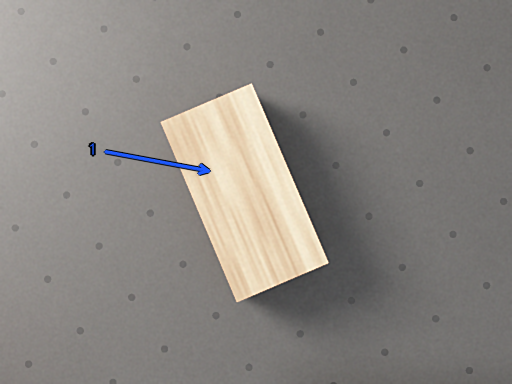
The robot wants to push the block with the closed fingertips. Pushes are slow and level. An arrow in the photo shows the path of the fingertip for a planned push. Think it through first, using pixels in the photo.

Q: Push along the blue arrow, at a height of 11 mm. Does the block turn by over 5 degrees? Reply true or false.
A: Center of mass: (244, 193)
Path: (106, 151) to (208, 170)
Looking along the push, its line passes 6 mm left of the center of mass.
Pushing on the left turns it clockwise.
Answer: true
